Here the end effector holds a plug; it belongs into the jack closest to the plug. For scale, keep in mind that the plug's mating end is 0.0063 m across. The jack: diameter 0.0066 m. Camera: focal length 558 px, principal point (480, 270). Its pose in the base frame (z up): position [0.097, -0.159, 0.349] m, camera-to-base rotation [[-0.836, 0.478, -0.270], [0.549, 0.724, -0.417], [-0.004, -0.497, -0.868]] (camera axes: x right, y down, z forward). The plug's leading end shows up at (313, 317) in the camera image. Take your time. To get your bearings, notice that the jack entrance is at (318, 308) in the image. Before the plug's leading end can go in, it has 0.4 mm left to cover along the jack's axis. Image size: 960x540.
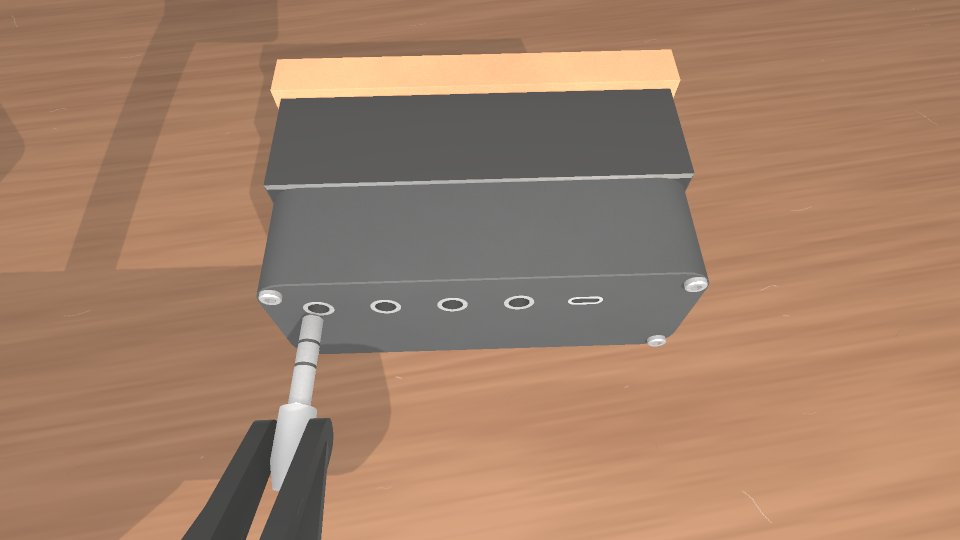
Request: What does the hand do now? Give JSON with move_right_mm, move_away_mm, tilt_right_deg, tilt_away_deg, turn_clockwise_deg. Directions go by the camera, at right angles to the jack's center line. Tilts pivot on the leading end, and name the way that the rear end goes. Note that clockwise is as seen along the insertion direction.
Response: {"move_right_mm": 1.3, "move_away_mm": -5.6, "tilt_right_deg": 2, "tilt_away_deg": 2, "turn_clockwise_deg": 0}
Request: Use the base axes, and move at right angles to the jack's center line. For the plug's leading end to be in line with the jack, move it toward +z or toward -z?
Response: +z
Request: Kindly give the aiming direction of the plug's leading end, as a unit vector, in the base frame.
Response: [-0.54, -0.84, -0.04]
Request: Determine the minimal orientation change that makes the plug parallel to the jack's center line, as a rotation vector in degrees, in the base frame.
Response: [-2, 1, 1]
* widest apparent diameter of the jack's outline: 22 px
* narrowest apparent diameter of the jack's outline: 9 px
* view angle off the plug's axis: 63.9°
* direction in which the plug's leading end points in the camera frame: [-0.01, -0.85, 0.53]
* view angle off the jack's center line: 64.7°
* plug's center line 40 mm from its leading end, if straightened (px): (297, 445)
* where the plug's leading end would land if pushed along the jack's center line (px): (313, 315)
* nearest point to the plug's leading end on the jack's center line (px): (318, 310)
